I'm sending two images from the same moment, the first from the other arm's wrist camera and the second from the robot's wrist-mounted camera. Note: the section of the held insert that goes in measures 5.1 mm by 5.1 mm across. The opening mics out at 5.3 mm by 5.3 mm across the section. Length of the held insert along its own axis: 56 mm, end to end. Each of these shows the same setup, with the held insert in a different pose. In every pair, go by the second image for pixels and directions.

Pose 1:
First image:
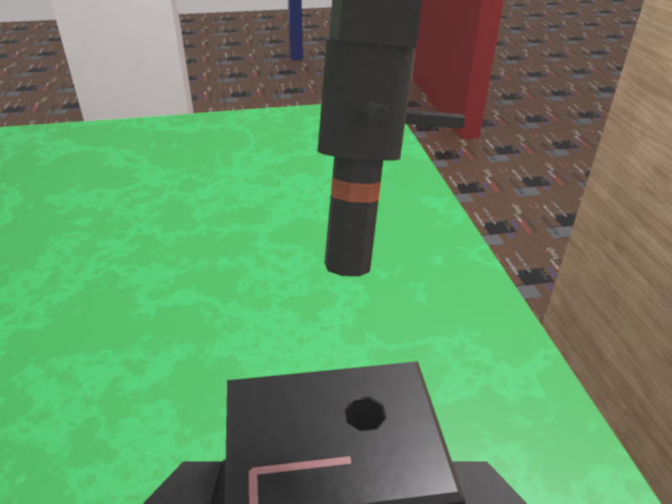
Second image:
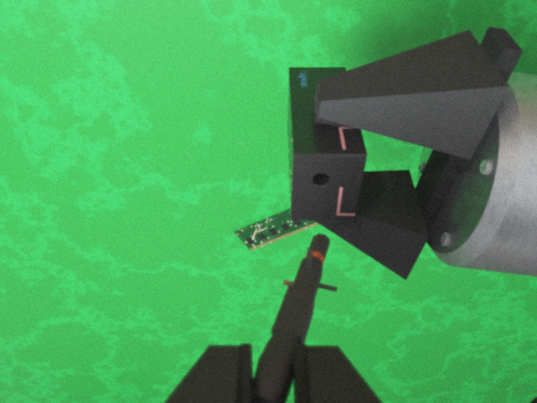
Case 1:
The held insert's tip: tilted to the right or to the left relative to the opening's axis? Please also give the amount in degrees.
15 deg right

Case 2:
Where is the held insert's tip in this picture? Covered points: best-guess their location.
(321, 240)

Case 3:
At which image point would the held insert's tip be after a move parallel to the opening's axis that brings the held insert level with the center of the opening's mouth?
(315, 186)

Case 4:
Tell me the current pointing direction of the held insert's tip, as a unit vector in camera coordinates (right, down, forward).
[0.30, -0.54, 0.78]

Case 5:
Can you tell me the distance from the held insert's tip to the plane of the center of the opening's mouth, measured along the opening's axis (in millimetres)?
24.5

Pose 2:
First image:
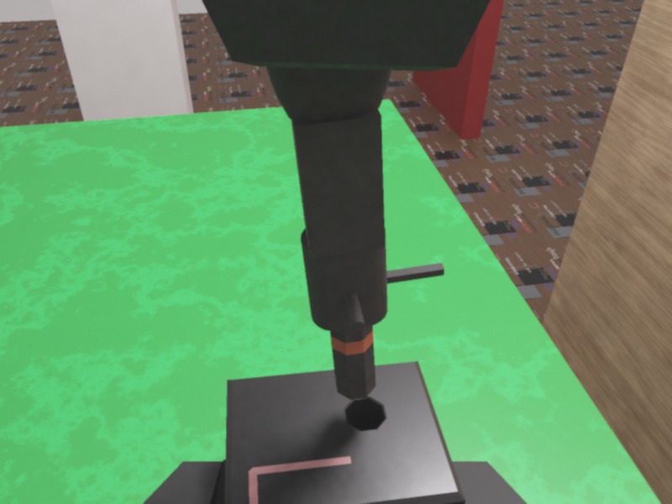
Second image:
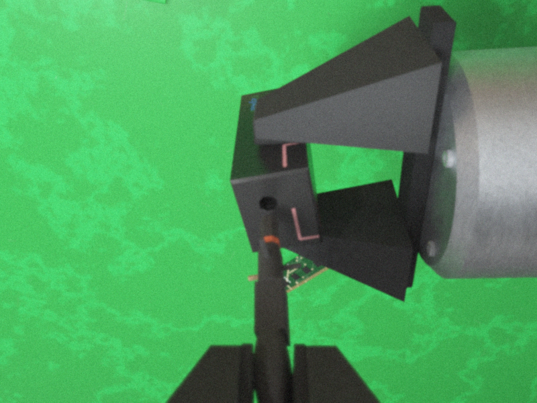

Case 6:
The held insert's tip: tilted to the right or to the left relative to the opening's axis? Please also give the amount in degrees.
2 deg left

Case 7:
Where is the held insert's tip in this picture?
(269, 221)

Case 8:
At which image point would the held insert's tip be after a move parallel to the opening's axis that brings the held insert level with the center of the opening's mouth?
(269, 208)

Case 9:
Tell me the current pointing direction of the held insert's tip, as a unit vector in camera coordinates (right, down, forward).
[-0.02, -0.66, 0.75]

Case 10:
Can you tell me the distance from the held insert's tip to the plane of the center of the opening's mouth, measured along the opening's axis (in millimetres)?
6.4
